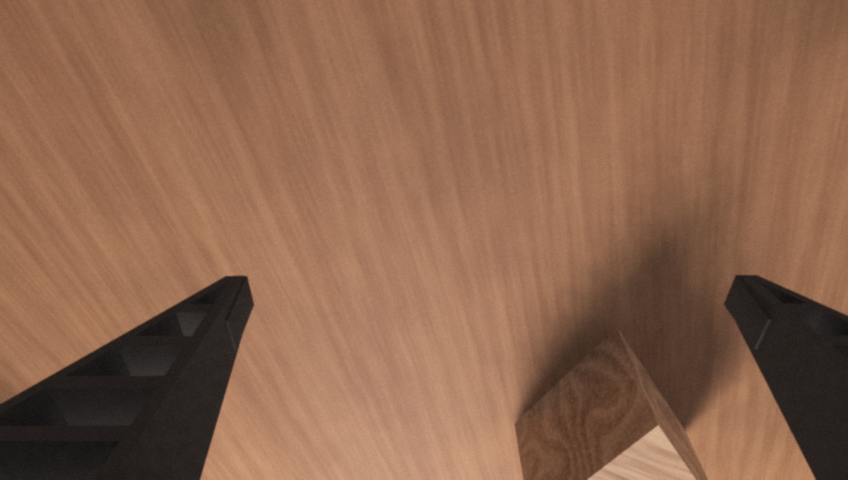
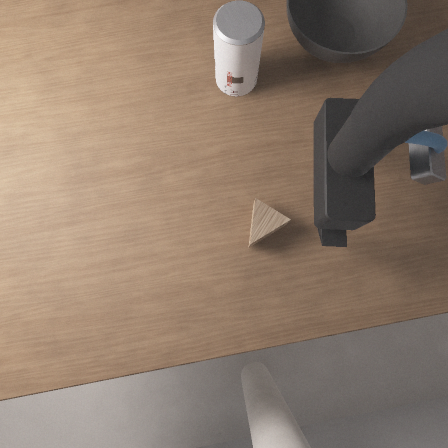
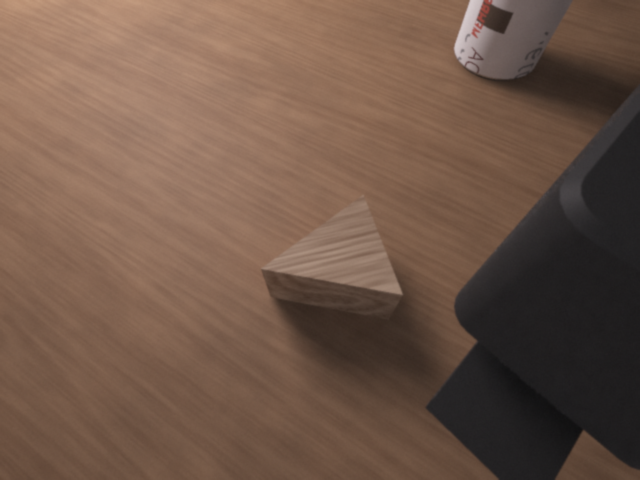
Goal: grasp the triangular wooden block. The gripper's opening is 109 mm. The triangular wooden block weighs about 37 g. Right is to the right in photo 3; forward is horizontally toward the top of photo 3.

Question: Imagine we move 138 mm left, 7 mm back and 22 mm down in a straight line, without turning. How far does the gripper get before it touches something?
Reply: About 110 mm
